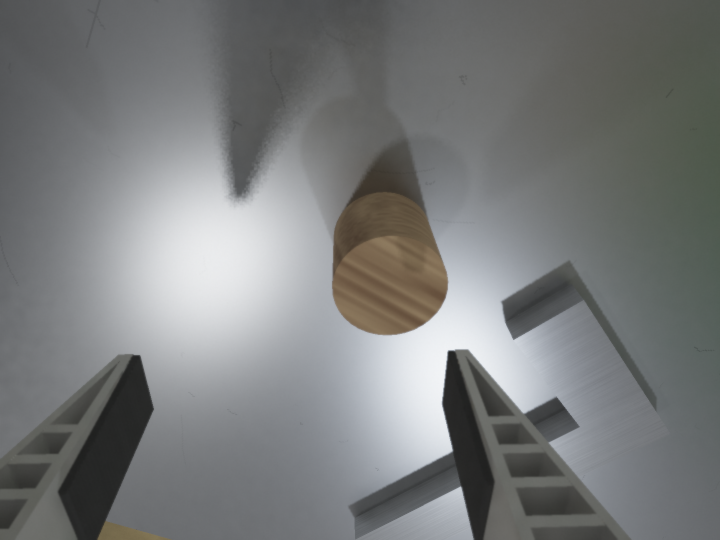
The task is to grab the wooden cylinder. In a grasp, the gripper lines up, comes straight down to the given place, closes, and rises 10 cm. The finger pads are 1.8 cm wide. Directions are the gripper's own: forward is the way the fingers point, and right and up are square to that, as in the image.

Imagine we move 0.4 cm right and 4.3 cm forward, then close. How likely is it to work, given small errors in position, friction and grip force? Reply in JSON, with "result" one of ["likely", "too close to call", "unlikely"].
{"result": "too close to call"}

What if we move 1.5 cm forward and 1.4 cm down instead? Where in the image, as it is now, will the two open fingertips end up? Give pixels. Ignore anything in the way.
[174, 385] and [430, 381]

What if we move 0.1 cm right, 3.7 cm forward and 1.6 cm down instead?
[199, 343] and [424, 340]
